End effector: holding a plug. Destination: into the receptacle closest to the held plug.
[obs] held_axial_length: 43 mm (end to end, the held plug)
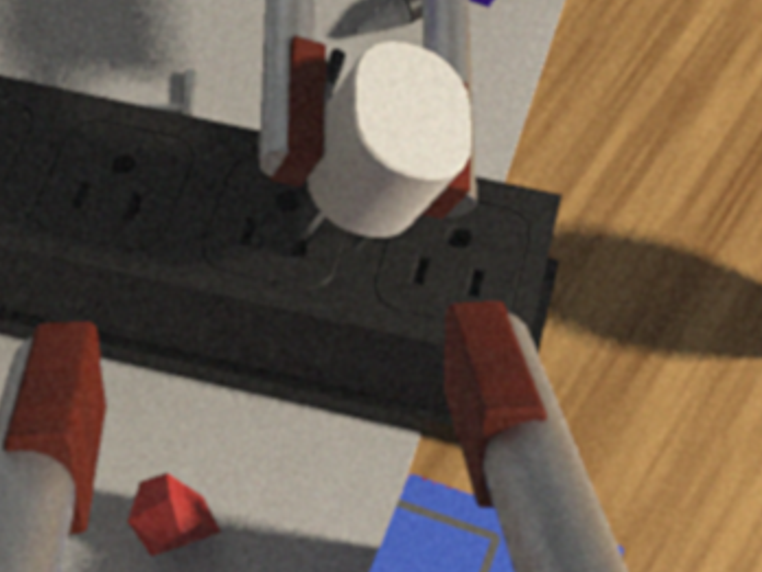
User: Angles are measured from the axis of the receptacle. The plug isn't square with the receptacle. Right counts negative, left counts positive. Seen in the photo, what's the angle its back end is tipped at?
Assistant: -23°
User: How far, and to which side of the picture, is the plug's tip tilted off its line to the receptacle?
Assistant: 23° to the left
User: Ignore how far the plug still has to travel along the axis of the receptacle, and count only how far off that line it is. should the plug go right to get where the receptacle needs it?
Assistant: no
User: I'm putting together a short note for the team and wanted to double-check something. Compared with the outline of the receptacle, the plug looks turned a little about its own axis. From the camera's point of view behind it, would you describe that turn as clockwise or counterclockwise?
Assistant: Counterclockwise
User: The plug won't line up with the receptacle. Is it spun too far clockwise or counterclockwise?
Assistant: It's spun 16° too far counterclockwise.
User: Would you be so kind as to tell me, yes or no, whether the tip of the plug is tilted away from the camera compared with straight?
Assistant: Yes
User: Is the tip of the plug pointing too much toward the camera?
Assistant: No
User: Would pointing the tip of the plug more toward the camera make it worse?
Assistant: No
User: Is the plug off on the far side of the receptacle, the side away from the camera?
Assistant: No
